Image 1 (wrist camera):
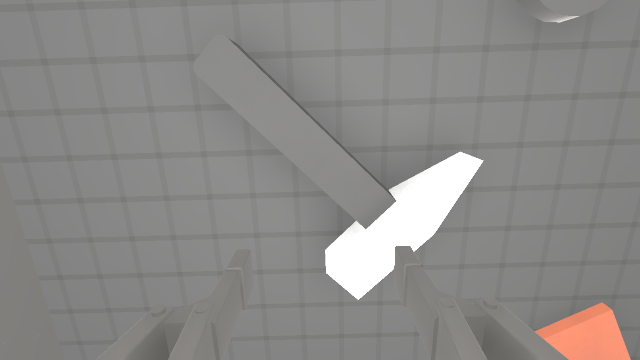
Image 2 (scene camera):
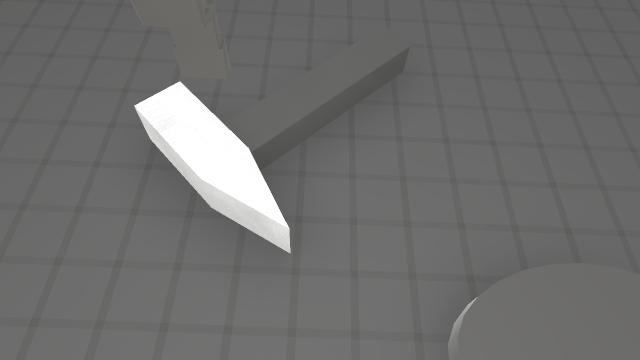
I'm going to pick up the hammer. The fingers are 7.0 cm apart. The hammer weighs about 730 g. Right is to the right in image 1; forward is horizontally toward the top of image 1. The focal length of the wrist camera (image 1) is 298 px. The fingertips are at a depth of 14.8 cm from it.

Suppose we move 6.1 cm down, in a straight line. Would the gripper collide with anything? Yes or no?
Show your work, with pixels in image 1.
Path of the gripper's tip: (323, 266) to (322, 218)
Height above the table: 7.3 cm to 1.2 cm
After 4.3 cm, a finger hits the hammer at (387, 242).
Answer: Yes

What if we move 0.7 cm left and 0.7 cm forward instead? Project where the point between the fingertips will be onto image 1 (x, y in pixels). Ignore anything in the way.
(309, 253)

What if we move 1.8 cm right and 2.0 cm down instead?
(355, 247)

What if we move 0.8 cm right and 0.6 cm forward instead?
(339, 256)

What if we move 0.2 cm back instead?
(323, 271)

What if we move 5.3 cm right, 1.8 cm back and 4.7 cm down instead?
(402, 251)

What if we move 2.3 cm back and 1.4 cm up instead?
(323, 327)
